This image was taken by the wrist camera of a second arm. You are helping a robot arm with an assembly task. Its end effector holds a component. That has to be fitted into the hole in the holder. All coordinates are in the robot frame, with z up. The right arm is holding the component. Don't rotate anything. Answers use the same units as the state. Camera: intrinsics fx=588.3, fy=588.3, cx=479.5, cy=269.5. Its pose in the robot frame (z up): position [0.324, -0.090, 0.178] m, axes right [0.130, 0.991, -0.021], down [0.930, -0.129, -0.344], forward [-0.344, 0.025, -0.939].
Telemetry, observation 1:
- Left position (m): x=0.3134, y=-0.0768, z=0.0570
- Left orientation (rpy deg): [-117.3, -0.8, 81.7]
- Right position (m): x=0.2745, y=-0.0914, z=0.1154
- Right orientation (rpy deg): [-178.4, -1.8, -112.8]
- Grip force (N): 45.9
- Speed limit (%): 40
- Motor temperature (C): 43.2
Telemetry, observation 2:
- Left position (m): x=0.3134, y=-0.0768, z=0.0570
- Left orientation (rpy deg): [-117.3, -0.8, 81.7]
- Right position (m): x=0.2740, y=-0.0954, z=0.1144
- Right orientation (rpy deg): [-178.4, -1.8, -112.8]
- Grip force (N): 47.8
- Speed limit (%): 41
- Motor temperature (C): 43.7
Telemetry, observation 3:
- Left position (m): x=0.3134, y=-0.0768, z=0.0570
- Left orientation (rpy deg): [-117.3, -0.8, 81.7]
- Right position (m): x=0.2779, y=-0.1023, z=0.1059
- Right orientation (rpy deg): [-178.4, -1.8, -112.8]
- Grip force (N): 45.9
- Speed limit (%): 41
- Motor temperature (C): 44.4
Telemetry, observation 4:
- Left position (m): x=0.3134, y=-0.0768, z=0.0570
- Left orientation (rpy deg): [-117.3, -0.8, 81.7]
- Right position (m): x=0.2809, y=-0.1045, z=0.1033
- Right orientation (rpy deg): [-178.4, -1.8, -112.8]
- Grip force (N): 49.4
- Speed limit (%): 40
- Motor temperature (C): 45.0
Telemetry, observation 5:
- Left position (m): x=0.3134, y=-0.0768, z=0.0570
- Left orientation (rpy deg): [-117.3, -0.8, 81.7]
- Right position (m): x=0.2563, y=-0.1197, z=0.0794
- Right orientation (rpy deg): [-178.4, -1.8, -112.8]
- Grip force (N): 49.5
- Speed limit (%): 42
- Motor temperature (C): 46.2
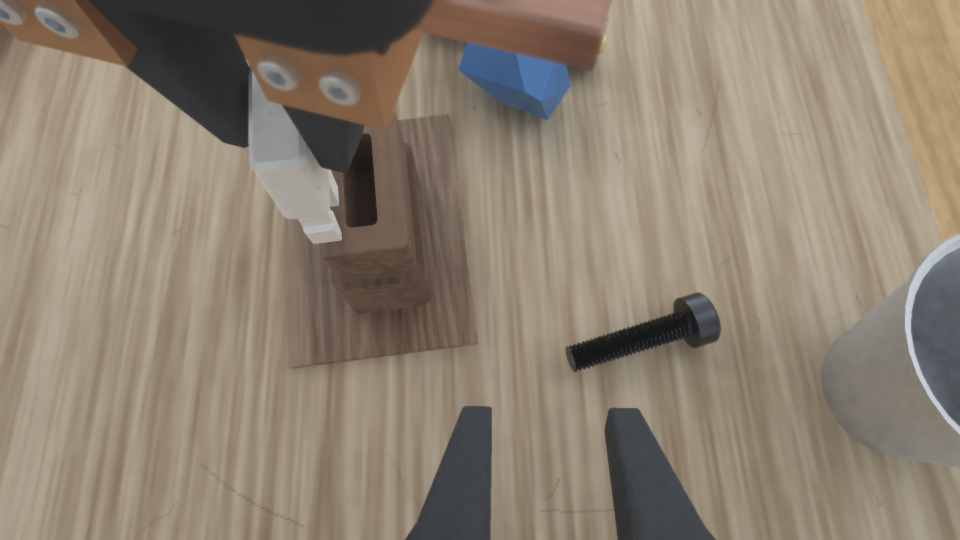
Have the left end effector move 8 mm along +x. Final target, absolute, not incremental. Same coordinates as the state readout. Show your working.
Now at x=0.3134, y=-0.0768, z=0.0570
Move by x=0.0080, y=0.0000, z=0.0000
x: 0.3134 + 0.0080 = 0.3214
y: -0.0768 + 0.0000 = -0.0768
z: 0.0570 + 0.0000 = 0.0570
Answer: x=0.3214, y=-0.0768, z=0.0570
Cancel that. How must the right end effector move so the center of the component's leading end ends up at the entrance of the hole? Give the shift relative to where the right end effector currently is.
x=-0.0071, y=0.0076, z=-0.0048
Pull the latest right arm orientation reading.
[-178.4, -1.8, -112.8]
